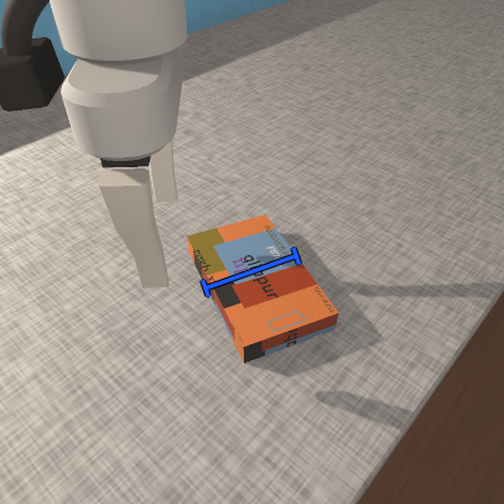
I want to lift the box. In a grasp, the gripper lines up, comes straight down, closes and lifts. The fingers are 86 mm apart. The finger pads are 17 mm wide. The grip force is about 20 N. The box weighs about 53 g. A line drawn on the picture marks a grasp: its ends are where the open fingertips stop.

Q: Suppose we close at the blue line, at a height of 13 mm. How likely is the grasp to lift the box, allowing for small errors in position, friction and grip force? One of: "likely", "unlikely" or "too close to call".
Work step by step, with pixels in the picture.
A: Open fingertips: [205, 288] and [296, 255]
Way in: clear.
The fingers overlap it by 8 mm from their tips.
Width at the pads: 78 mm
Once gripped, the pads press on it head-on.
Weight: about 53 g
Center of mass: [256, 280], 8 mm horizontally from the middle of where it's gripped
The pads can hold that.
Answer: likely
